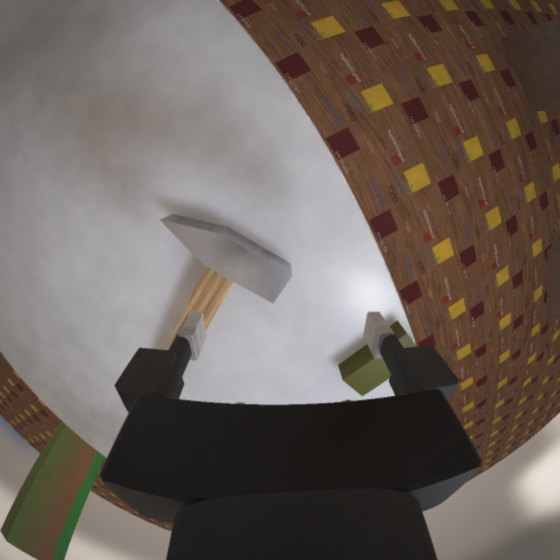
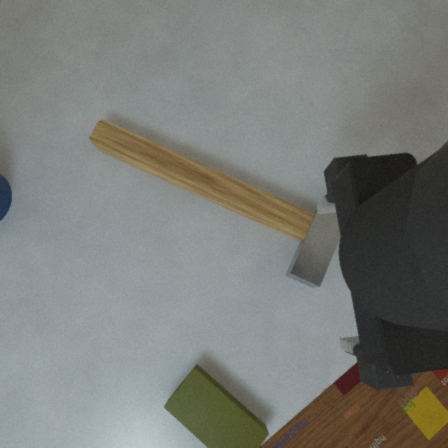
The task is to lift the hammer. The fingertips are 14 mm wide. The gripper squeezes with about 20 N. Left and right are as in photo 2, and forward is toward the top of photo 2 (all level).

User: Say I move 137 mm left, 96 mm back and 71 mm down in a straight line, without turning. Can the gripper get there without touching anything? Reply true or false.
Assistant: true
